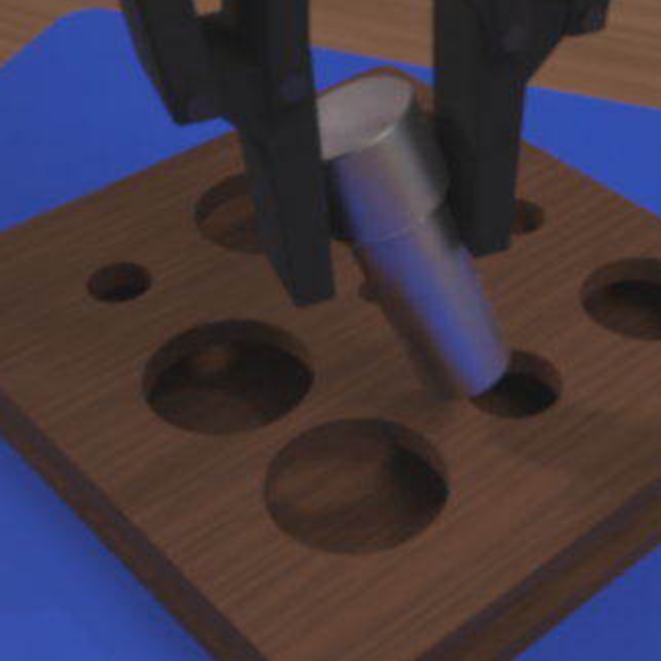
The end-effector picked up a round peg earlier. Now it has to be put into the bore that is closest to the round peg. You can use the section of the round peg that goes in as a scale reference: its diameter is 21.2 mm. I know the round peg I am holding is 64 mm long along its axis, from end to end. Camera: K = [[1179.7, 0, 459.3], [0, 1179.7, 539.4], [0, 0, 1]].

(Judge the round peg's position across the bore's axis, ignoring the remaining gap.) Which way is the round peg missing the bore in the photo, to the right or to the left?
It's missing it to the left.
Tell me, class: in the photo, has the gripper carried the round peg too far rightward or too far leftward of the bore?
It has carried it too far leftward.
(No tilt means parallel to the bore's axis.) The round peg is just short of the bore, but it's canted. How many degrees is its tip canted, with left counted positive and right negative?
-21°
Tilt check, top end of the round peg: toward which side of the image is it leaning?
Left
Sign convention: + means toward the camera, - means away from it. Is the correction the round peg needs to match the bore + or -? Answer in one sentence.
The correction is -.
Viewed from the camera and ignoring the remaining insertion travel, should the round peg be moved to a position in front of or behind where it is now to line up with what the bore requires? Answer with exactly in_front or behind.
behind
